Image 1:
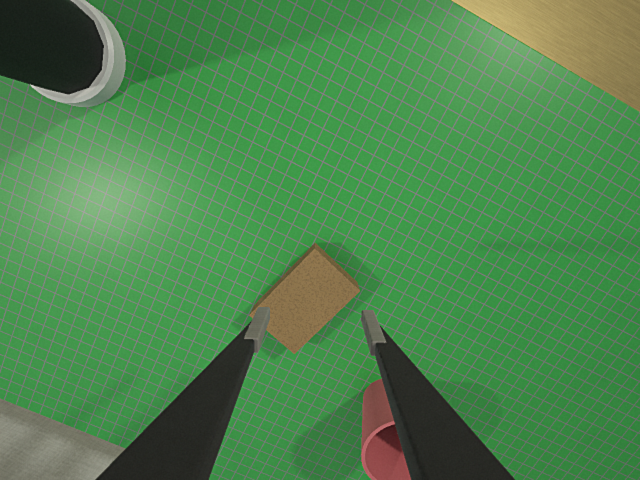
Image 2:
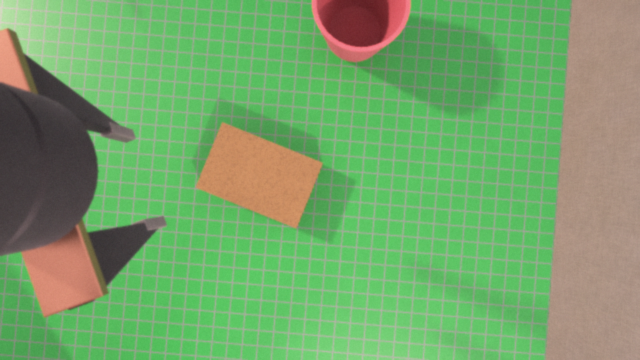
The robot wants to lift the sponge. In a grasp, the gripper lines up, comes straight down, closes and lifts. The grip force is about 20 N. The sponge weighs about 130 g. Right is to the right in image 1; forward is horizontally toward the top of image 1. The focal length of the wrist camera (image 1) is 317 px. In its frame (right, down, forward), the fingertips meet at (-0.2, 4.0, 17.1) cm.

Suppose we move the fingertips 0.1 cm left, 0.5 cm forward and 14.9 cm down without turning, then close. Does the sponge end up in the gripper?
No.

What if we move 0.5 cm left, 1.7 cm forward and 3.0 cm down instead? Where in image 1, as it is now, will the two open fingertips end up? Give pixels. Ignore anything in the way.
(268, 267) and (347, 269)

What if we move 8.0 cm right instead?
(419, 313) and (509, 315)

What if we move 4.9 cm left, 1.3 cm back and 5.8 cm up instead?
(113, 412) and (246, 416)

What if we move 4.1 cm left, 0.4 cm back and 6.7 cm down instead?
(229, 279) and (295, 281)
